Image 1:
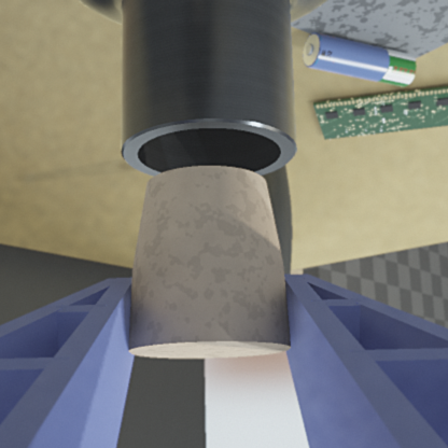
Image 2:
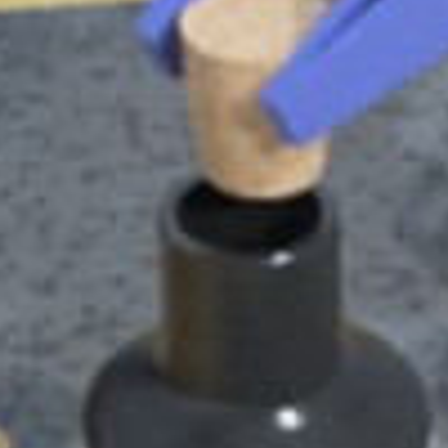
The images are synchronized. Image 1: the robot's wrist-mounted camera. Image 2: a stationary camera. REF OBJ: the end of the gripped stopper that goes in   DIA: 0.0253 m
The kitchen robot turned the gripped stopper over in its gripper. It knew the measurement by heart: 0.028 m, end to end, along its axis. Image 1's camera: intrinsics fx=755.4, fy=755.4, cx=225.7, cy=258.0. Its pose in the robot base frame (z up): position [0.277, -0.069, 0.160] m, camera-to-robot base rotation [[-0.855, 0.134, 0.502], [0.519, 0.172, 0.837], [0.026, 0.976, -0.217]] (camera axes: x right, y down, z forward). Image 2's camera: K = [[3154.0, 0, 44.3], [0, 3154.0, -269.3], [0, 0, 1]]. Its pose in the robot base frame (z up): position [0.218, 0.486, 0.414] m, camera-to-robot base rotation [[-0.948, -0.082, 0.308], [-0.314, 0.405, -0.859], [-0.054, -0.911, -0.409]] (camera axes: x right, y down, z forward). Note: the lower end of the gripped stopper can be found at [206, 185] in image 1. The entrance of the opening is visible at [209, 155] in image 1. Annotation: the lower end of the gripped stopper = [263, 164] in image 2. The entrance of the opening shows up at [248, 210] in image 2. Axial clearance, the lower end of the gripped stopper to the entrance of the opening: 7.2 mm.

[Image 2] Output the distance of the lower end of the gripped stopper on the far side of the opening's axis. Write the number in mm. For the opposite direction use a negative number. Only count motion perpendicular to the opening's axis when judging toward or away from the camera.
3
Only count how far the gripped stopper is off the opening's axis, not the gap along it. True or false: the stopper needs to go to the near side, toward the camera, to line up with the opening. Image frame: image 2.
True
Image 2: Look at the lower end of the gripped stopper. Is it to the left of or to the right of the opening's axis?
Right
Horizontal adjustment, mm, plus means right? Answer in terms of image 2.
-3 mm
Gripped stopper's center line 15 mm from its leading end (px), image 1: [208, 270]
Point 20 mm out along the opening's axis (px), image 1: [211, 263]
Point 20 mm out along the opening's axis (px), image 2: [245, 111]
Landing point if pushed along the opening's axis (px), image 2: [264, 200]
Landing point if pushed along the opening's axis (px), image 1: [205, 146]
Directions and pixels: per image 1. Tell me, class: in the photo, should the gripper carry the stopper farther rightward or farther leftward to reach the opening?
It should carry it farther rightward.
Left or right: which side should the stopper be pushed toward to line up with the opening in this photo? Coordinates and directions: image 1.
right
